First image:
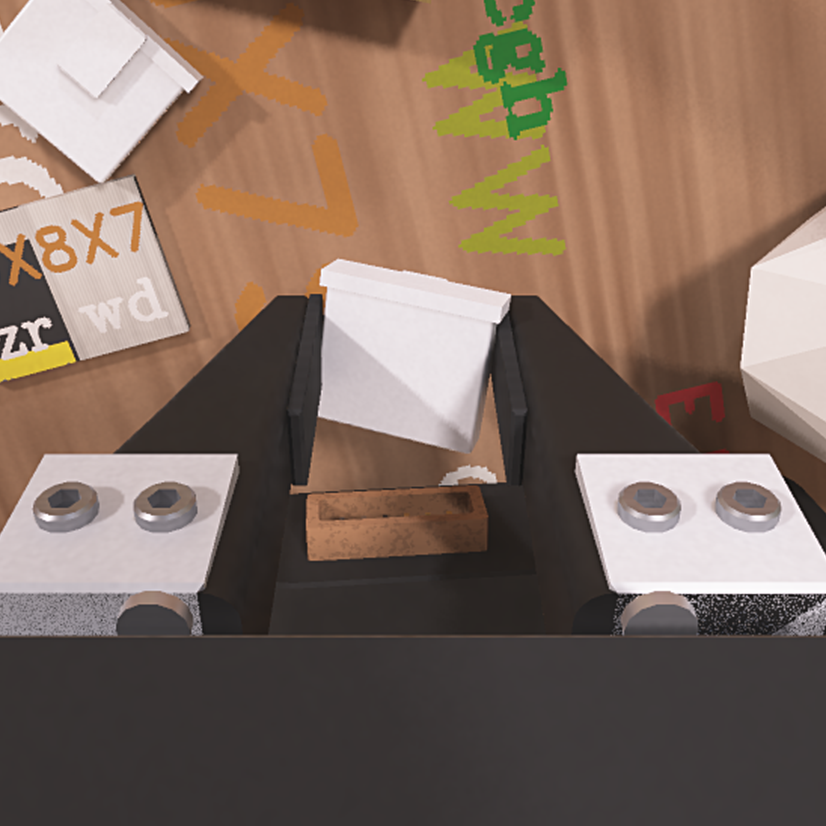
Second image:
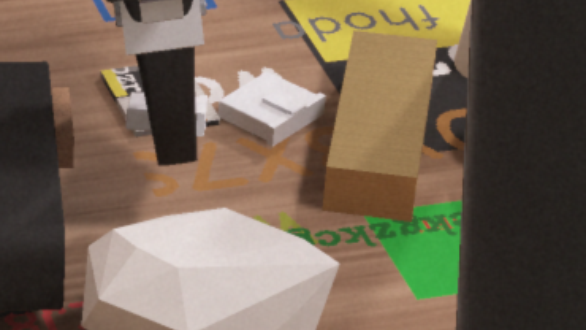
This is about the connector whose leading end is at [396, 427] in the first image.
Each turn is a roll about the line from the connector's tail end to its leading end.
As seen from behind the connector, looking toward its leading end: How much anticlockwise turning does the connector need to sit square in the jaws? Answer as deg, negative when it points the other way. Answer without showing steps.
+16
